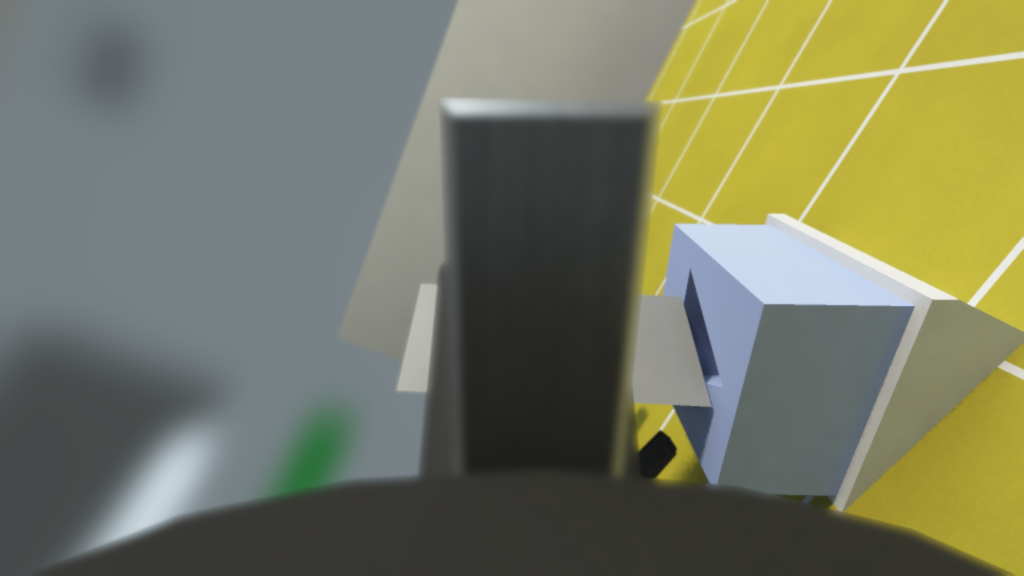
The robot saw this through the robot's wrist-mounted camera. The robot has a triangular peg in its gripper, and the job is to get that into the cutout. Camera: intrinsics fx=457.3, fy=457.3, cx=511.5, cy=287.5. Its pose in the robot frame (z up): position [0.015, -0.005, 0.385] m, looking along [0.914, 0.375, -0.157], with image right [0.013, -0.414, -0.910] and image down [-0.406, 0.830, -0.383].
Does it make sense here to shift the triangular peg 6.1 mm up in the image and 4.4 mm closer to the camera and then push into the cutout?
Not yet. Twist the triangular peg 6° clockwise, as seen from its rear end. Then make that move, and guide it straight in.
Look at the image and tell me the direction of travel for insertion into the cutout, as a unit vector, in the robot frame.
[0.00, -0.40, -0.92]
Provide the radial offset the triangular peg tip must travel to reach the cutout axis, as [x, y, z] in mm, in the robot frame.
[-0.5, -6.8, 3.0]
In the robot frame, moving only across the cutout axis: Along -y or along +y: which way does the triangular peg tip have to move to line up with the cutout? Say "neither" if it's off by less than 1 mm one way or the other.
-y
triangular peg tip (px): (683, 366)
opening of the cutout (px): (692, 342)
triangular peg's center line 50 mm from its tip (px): (483, 356)
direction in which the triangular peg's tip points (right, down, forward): [1.00, 0.05, 0.00]
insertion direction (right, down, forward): [1.00, 0.02, -0.01]
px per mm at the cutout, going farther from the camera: 1.6
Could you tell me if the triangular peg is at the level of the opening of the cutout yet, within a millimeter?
yes
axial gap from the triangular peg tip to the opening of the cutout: 0.7 mm
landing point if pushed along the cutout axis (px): (686, 366)
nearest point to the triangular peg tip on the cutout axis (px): (689, 342)
